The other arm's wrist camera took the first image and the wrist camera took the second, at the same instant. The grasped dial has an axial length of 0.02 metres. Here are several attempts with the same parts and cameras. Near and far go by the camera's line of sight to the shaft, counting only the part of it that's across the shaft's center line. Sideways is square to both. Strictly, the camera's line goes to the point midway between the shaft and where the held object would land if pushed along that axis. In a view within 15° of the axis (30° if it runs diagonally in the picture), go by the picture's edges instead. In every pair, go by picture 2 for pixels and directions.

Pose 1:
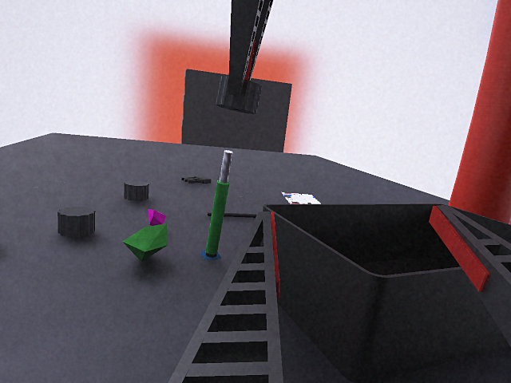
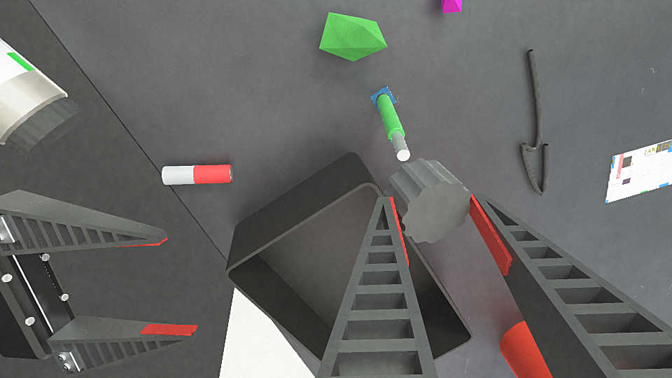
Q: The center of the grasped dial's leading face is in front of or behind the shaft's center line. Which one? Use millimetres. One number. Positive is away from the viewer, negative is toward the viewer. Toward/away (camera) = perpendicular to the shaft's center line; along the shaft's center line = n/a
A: +0.1
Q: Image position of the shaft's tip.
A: (403, 155)
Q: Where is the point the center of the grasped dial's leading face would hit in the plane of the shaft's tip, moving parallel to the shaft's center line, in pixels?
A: (403, 155)

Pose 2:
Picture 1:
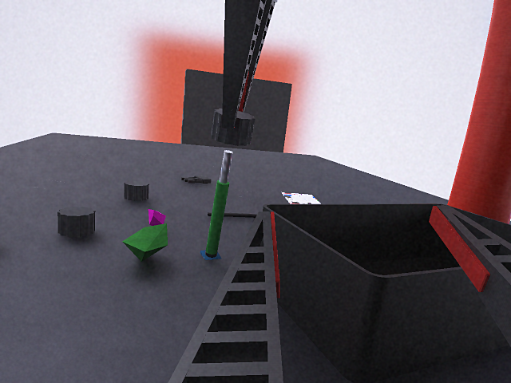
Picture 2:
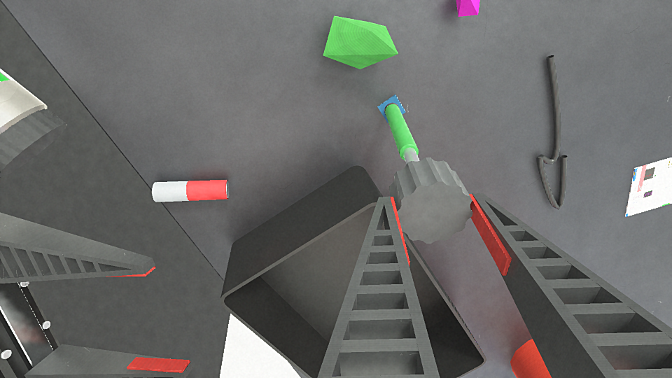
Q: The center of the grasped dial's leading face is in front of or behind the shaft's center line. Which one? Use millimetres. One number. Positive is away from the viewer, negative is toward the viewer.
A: 0.0
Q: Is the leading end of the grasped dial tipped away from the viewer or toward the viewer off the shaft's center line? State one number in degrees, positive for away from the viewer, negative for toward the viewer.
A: 0
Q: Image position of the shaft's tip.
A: (418, 177)
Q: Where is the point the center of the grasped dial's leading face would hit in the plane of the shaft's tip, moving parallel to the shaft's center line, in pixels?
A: (418, 177)

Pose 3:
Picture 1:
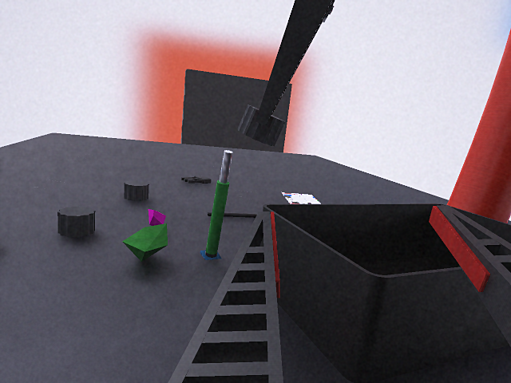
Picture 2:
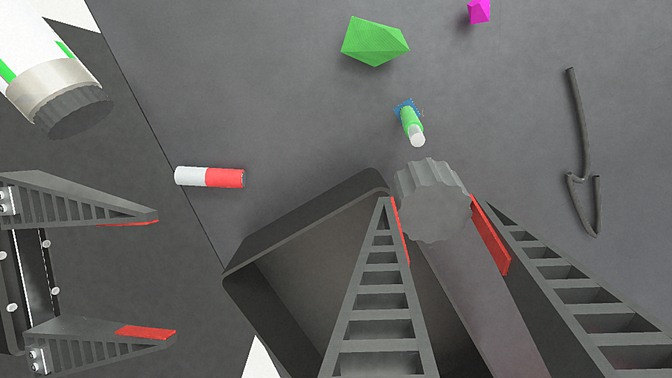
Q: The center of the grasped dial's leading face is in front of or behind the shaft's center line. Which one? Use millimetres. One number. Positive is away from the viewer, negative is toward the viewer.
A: +18.7
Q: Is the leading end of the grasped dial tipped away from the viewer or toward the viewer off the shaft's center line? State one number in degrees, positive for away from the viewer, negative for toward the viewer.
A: -14
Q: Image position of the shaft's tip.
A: (417, 140)
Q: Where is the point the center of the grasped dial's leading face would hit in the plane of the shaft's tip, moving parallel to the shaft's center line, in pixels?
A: (420, 177)

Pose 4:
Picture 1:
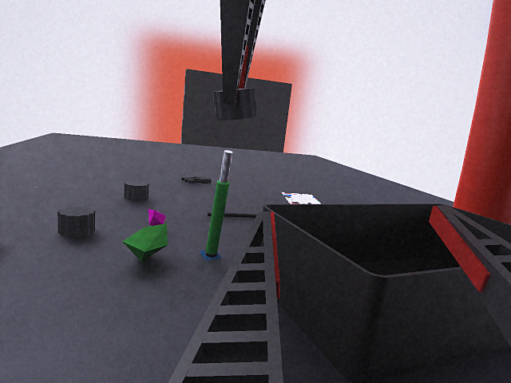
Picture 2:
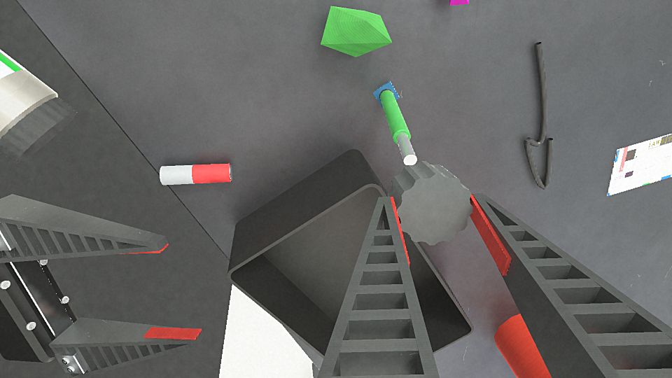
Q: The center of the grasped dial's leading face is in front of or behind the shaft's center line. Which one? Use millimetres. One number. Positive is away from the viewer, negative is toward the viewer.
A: +1.5
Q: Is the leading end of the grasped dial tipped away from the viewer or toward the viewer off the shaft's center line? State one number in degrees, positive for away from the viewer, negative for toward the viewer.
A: +15
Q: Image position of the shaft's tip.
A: (410, 160)
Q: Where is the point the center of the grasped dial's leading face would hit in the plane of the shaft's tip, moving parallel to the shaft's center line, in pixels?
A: (409, 162)

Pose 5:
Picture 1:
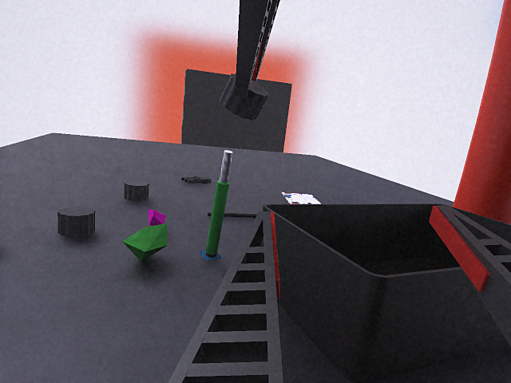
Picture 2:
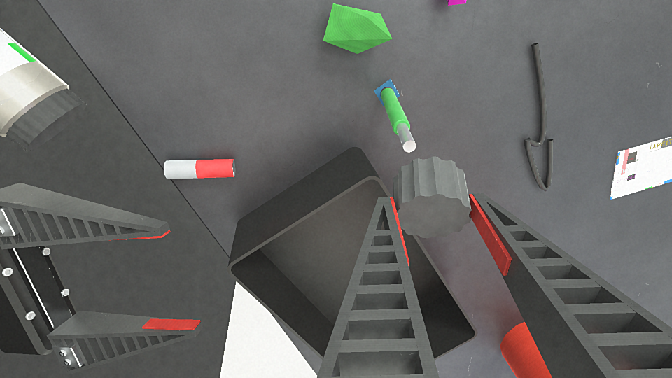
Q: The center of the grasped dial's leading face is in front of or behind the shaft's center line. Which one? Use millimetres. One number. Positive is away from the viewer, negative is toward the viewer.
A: +2.4
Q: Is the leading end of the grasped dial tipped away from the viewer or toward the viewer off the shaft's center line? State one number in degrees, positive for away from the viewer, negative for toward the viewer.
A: -13
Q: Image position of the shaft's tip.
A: (409, 146)
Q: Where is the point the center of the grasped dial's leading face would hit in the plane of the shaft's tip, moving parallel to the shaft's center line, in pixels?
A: (413, 148)
